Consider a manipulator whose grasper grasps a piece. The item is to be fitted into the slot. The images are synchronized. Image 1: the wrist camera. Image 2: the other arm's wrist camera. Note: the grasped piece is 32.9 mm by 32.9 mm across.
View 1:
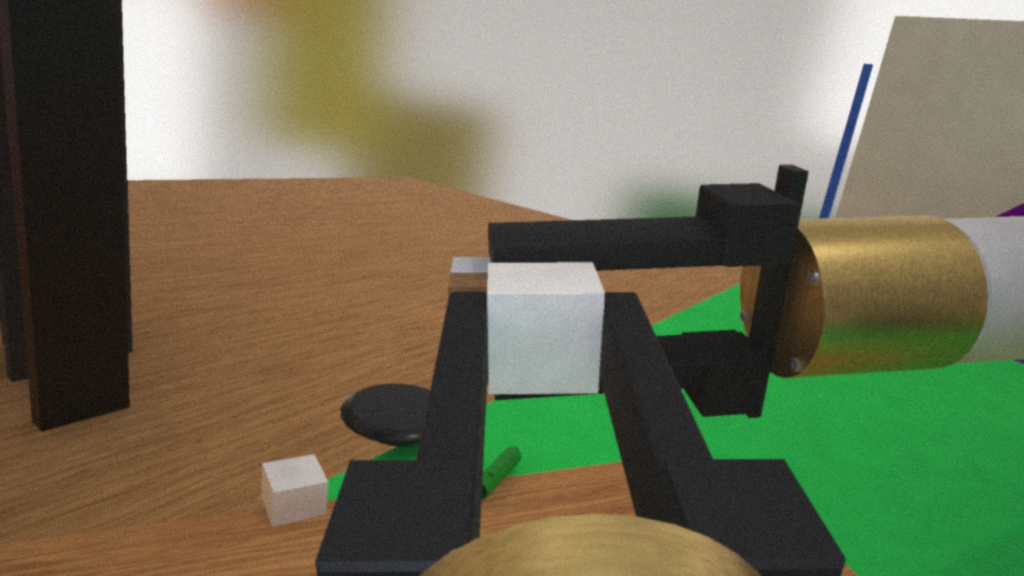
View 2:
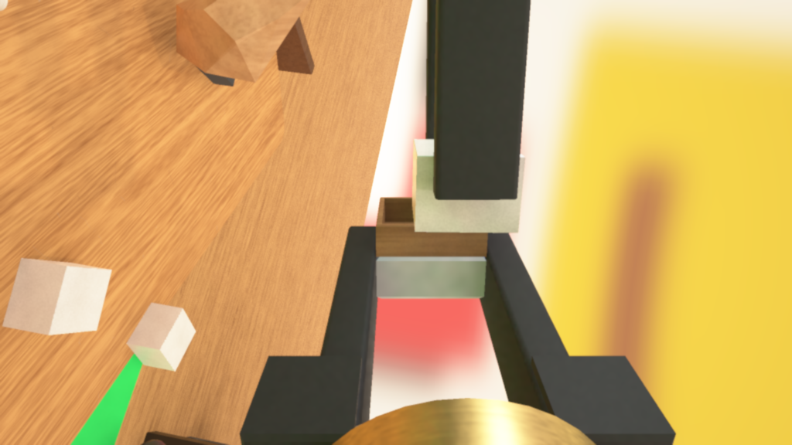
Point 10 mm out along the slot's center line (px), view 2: [429, 183]
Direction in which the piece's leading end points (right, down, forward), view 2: [-0.01, 0.95, 0.31]
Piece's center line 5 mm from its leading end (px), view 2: [461, 203]
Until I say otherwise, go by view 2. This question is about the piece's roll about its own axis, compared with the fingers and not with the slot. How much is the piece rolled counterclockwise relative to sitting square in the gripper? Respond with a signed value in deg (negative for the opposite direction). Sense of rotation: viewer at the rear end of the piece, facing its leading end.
0
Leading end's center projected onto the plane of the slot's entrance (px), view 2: [460, 218]
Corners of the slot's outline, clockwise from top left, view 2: [384, 198], [467, 198], [481, 223], [381, 223]
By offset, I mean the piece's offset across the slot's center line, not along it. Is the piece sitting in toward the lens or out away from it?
in
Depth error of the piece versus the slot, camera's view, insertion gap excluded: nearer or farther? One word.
nearer
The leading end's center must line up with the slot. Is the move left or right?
Left
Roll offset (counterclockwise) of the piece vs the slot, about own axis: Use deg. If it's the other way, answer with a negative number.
0
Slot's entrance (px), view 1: [506, 337]
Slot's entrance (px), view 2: [428, 209]
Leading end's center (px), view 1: [539, 310]
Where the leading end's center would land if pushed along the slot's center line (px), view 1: [539, 309]
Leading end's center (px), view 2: [460, 216]
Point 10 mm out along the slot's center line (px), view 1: [506, 352]
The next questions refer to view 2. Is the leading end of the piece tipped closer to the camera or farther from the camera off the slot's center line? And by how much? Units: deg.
0°
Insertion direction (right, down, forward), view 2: [0.00, 0.95, 0.31]
